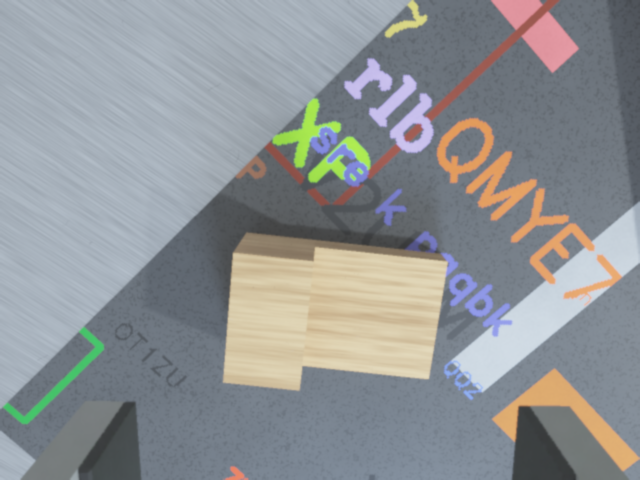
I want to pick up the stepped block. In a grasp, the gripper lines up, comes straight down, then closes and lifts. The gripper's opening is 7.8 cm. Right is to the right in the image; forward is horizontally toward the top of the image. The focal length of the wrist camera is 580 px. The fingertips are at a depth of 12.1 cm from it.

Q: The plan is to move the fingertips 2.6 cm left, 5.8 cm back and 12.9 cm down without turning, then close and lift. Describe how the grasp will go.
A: The fingers miss it, and close on air.

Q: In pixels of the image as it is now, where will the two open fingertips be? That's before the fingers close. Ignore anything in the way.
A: [181, 398] and [355, 400]
